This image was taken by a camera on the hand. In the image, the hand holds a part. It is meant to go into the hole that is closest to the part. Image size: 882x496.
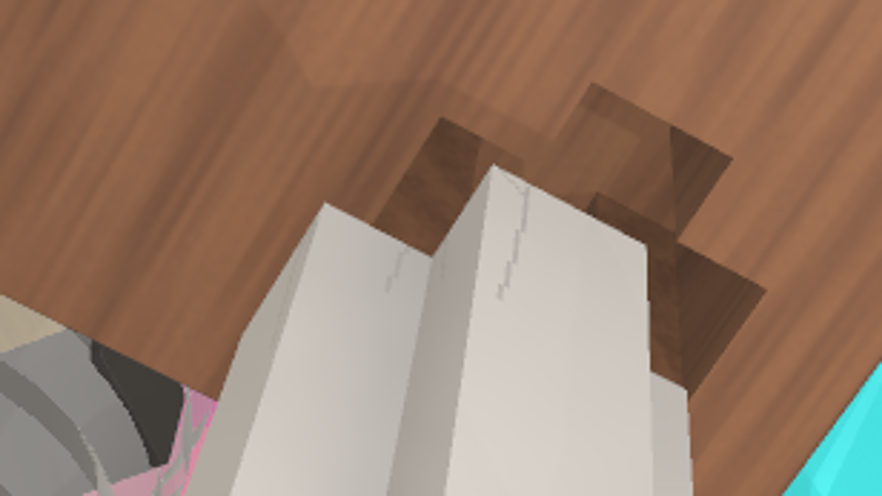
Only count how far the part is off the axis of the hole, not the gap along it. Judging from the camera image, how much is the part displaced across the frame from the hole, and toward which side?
5.4 mm toward the left
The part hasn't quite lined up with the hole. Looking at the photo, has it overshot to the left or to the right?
It has overshot to the left.
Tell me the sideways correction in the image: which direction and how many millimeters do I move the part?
Right, 5.4 mm
